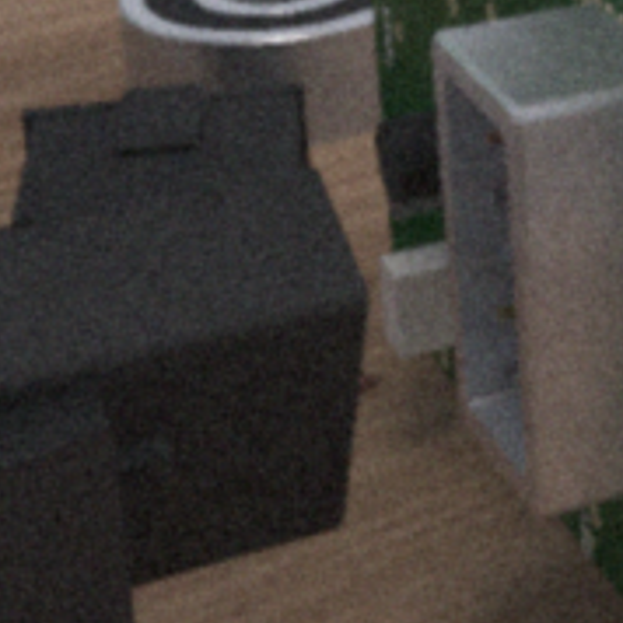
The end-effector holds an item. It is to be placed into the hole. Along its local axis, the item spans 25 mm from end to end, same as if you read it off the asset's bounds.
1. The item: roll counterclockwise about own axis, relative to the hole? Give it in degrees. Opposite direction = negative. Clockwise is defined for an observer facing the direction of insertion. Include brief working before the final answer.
Across its leading end, its midline runs from (304, 283) to (358, 420)
Matched to the hole, that would run from (304, 314) to (358, 389)
So it's rolled about 26° clockwise
Final answer: -26
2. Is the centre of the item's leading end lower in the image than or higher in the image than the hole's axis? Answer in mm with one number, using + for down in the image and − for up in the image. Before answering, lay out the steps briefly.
Leading end at (330, 350), hole at (484, 275)
Gap along the axis ≈ 11.0 mm
Pushed straight in, it lands at (503, 307)
Its miss has a component of 35.6 px down in the image
Scale that way ≈ 15.71 px/mm
Offset = 35.6 / 15.71 = 2.3 mm
Final answer: 2.3
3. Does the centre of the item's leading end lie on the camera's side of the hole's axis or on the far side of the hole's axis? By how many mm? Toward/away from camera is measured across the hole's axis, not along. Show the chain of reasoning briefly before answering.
Leading end at (330, 350), hole at (484, 275)
Gap along the axis ≈ 11.0 mm
Pushed straight in, it lands at (503, 307)
Its miss has a component of 11.0 px towards the camera
Scale that way ≈ 4.52 px/mm
Offset = 11.0 / 4.52 = 2.4 mm
Final answer: 2.4 mm to the camera's side
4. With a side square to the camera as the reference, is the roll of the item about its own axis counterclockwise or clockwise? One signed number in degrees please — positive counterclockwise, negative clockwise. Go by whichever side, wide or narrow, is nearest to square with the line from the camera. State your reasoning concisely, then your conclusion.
Across its leading end, its midline runs from (304, 283) to (358, 420)
Square to the camera, that would run from (311, 264) to (349, 438)
So it's rolled about 35° counterclockwise
Final answer: 35
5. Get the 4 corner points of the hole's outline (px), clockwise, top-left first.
(442, 70), (504, 132), (526, 481), (466, 404)
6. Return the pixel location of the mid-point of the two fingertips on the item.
(69, 429)
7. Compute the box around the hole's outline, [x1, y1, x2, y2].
[442, 70, 526, 481]
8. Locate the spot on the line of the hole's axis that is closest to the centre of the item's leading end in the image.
(314, 317)
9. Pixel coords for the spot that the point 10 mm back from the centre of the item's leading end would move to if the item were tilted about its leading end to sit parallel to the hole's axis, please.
(163, 393)
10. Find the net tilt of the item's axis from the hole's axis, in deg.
0
